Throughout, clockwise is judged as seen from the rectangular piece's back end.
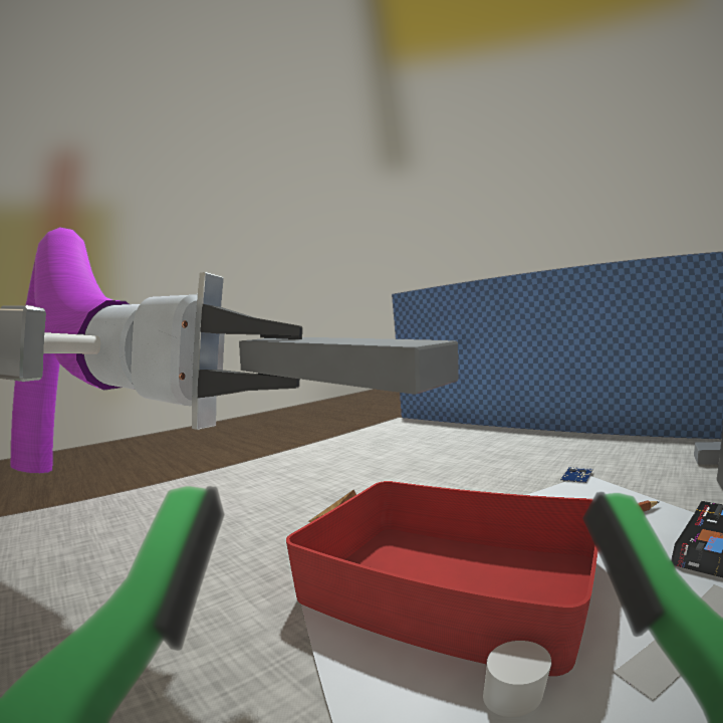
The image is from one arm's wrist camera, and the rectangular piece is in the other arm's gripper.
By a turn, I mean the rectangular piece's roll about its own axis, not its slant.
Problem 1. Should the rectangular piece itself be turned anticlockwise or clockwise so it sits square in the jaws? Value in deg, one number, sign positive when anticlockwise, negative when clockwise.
7.8
